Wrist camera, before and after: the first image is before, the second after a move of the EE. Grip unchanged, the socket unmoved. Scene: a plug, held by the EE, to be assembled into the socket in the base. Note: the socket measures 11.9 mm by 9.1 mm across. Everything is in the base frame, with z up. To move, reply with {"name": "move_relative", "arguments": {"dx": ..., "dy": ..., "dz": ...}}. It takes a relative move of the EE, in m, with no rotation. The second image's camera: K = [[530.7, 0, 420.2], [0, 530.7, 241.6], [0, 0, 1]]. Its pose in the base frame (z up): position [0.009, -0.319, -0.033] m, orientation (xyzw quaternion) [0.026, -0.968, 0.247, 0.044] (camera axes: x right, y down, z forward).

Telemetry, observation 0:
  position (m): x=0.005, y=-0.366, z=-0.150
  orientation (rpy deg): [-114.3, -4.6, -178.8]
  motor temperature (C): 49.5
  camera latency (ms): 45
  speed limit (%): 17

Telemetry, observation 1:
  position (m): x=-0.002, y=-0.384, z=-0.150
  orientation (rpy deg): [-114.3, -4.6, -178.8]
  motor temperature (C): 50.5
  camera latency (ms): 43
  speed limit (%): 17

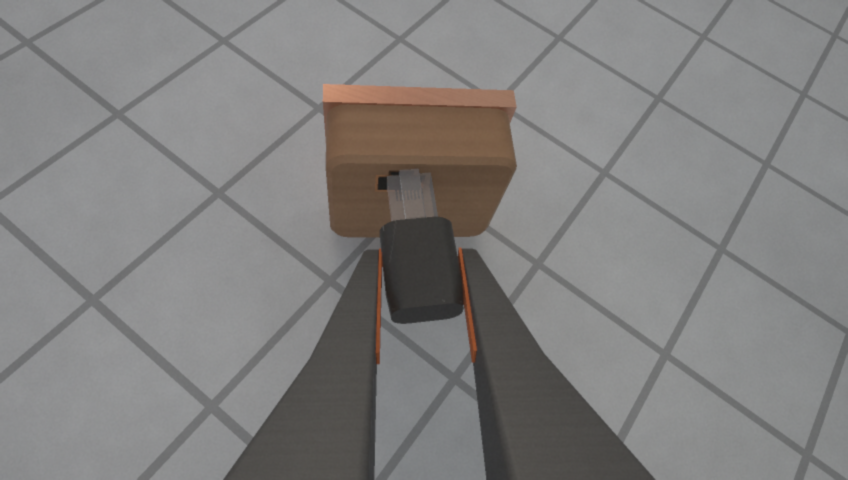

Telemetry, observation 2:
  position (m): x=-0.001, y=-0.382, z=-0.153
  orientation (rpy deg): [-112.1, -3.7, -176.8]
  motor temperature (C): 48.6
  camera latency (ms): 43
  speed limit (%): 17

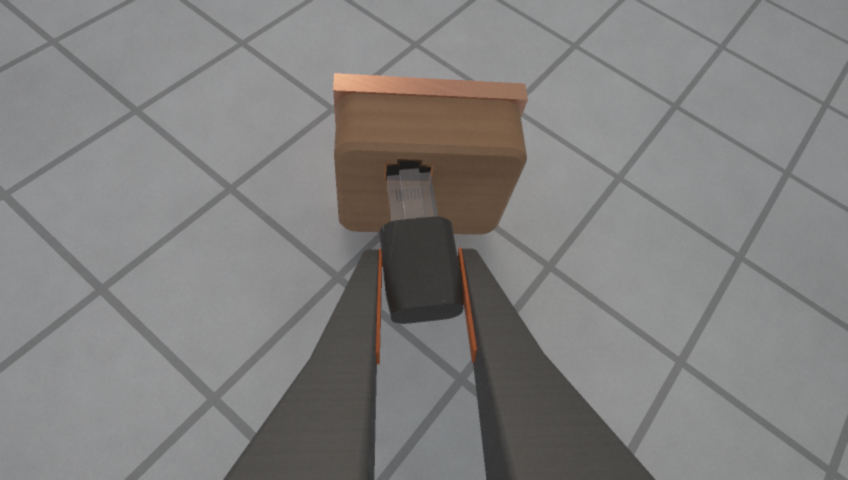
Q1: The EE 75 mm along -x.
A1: {"name": "move_relative", "arguments": {"dx": -0.075, "dy": 0.000, "dz": 0.000}}

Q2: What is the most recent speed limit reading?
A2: 17%

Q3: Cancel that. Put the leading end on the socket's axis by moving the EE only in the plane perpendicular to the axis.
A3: {"name": "move_relative", "arguments": {"dx": 0.000, "dy": 0.000, "dz": 0.000}}
